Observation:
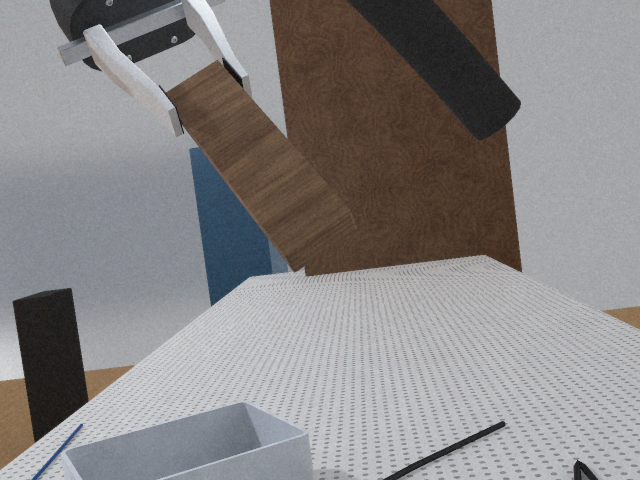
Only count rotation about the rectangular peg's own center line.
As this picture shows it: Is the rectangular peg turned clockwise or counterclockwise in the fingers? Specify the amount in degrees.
Counterclockwise, 11 degrees
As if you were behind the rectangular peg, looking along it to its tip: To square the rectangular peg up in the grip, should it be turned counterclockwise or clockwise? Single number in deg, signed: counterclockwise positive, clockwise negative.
11
